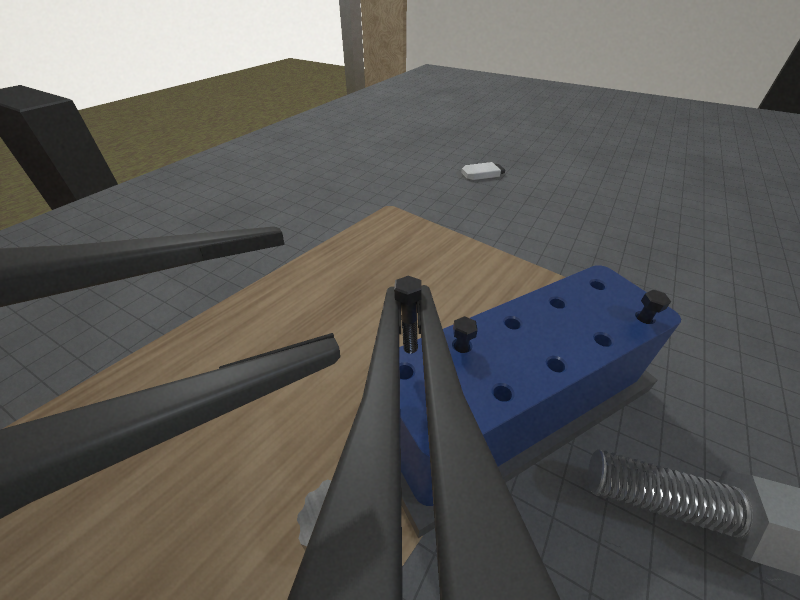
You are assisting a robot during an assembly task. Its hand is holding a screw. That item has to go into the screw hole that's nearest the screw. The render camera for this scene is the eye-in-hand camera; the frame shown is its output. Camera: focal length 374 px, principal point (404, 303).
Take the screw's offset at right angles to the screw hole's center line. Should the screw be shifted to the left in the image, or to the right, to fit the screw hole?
It should be shifted to the left.

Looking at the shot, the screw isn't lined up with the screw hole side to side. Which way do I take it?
Left

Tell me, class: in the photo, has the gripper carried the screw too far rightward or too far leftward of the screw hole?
It has carried it too far rightward.

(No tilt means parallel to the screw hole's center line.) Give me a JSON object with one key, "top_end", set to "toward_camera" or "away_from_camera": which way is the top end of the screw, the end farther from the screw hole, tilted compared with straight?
{"top_end": "away_from_camera"}

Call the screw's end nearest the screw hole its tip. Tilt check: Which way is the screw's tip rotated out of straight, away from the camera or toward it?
The tip is rotated 3° toward the camera.

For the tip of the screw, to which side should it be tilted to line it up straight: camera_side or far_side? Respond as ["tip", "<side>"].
["tip", "far_side"]

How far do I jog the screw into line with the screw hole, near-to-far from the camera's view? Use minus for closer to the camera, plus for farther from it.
-3 mm

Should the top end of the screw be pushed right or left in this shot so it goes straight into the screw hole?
Right.

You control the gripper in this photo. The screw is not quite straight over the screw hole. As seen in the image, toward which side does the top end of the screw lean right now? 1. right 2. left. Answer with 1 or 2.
2
